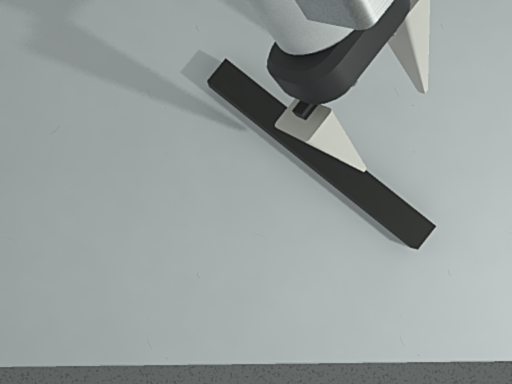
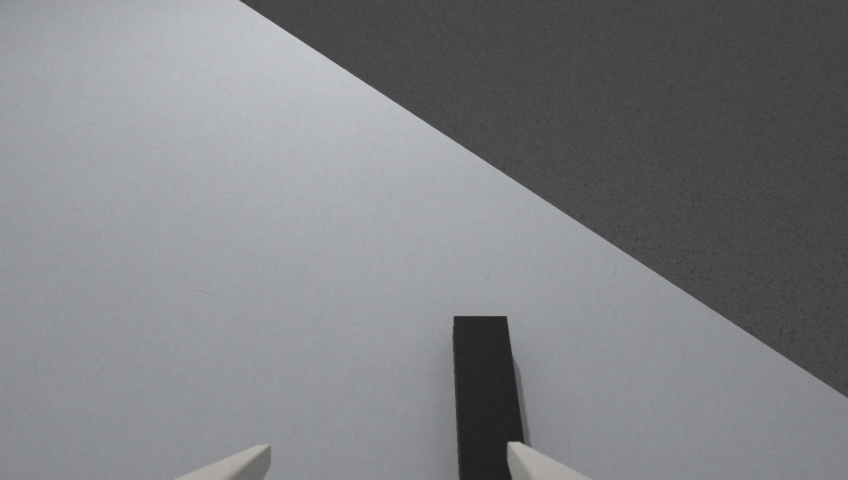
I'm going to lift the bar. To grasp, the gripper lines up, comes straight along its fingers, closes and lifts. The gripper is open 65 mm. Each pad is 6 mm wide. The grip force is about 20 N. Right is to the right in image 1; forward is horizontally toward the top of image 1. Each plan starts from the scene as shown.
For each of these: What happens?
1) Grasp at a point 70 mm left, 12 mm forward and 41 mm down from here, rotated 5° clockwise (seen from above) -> The fingers miss it, and close on air.
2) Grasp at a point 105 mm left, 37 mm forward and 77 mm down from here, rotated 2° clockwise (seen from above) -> A finger hits the table on the way in.
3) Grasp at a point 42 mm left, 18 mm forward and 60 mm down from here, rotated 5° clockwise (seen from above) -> A finger hits the bar on the way in.
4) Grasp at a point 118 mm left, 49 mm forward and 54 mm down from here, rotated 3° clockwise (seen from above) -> It's held firmly, and lifts cleanly.
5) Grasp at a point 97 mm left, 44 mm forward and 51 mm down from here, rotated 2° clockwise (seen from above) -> It's held firmly, and lifts cleanly.
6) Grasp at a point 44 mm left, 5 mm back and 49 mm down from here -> It's held firmly, and lifts cleanly.
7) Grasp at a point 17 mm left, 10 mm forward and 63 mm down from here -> A finger hits the bar on the way in.
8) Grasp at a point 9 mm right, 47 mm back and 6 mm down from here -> The fingers miss it, and close on air.
